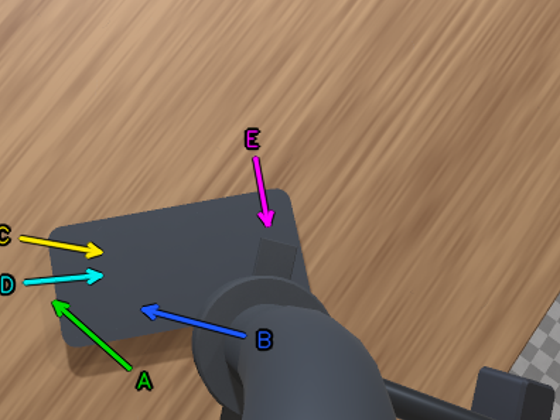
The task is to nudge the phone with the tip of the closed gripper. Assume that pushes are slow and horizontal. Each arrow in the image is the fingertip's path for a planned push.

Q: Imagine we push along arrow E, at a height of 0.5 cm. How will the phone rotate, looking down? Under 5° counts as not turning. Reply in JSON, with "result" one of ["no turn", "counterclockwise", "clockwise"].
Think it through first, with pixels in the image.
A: The push goes from (255, 158) to (267, 224).
In the image, it goes mostly down.
The center of mass is at (177, 266).
The push's line passes right of the center of mass.
Pushing down, right of the center of mass, turns it clockwise.
Answer: {"result": "clockwise"}
